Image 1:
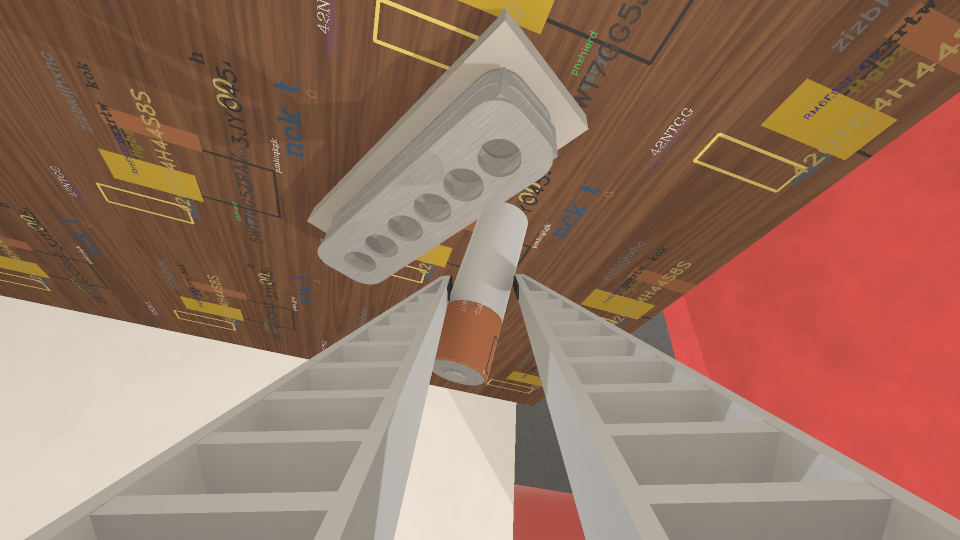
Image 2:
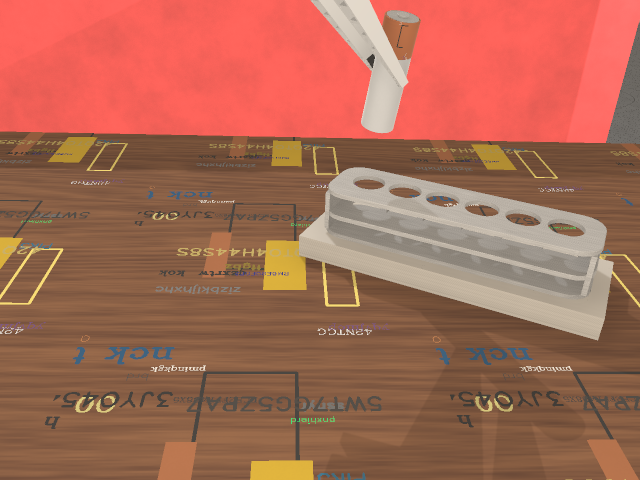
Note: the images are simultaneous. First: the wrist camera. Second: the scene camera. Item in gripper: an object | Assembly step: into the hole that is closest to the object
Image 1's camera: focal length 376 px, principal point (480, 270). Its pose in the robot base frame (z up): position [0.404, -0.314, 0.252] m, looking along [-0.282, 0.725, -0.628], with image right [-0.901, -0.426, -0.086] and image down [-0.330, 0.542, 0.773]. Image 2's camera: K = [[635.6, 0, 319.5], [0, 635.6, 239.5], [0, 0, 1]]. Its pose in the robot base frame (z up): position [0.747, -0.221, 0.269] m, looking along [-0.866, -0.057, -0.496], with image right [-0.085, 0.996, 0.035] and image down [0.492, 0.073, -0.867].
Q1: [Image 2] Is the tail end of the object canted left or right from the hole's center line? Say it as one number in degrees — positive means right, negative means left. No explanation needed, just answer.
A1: 8
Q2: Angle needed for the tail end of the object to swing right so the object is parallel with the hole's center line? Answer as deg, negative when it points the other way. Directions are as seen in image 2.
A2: -8
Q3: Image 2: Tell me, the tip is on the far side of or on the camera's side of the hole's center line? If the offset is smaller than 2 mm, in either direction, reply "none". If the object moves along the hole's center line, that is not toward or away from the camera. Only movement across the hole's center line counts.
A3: far side
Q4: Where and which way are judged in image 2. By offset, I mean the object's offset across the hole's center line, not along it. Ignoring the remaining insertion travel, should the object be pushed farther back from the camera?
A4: No.
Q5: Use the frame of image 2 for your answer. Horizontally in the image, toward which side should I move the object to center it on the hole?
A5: The left.
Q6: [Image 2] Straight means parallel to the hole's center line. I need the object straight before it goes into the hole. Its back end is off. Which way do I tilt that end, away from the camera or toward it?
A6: Away from the camera.
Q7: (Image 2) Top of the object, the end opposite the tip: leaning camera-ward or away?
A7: Camera-ward
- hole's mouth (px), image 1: (499, 158)
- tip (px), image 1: (503, 219)
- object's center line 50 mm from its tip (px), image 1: (472, 320)
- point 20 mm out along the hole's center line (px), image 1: (497, 184)
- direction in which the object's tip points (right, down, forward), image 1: [0.26, -0.79, 0.56]
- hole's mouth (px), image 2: (369, 182)
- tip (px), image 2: (377, 125)
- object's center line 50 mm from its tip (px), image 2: (394, 50)
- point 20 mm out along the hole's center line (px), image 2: (371, 154)
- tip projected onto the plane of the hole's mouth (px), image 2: (372, 179)
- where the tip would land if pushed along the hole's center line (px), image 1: (507, 166)
